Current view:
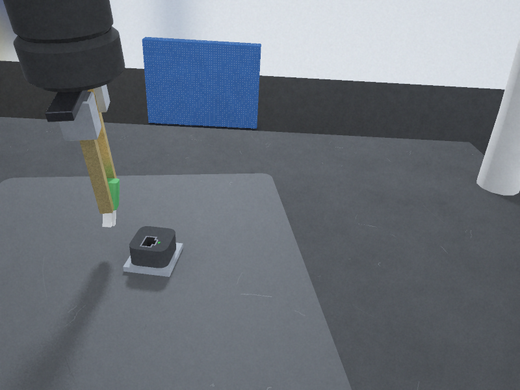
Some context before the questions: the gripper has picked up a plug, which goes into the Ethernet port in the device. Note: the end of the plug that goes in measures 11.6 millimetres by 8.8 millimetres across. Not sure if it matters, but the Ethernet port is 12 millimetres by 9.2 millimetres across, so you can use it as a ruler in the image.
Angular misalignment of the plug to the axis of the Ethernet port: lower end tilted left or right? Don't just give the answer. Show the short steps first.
Lower end at [108, 224]
30 mm back along its center line: [109, 189]
If it were straight, that would be at [103, 192]
The difference has a component of 6.1 px right
At about 1.36 px/mm, that's 6.1 / 1.36 = 4.5 mm
Its top leans asin(4.5 / 30) = 9° that way, so its lower end points left
Final answer: left

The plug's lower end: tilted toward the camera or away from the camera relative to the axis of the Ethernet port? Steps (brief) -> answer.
If it were straight, the plug would be seen about 58° from end-on
It's seen about 70° from end-on
Its top leans 70 - 58 = 12° away from the camera, so its lower end points toward the camera
Final answer: toward

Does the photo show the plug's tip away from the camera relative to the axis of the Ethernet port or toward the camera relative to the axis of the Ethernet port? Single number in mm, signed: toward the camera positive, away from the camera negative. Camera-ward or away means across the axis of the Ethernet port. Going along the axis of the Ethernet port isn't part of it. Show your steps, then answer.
Lower end at [108, 224], Ethernet port at [148, 241]
Gap along the axis ≈ 3.4 mm
Pushed straight in, it lands at [108, 228]
Its miss has a component of 18.8 px away from the camera
Scale that way ≈ 0.7 px/mm
Offset = 18.8 / 0.7 = 26.9 mm
Final answer: -26.9

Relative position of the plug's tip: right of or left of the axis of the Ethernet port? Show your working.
Lower end at [108, 224], Ethernet port at [148, 241]
Gap along the axis ≈ 3.4 mm
Pushed straight in, it lands at [108, 228]
Its miss has a component of 38.1 px left
Scale that way ≈ 1.32 px/mm
Offset = 38.1 / 1.32 = 28.9 mm
Final answer: left

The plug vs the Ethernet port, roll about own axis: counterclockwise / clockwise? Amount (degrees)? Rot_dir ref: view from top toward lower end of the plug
Can't tell exactly from this view: probably between 10 deg counterclockwise and 38 deg counterclockwise. A closer look or another angle would help.

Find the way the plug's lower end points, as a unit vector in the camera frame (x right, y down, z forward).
[-0.13, 0.96, 0.26]
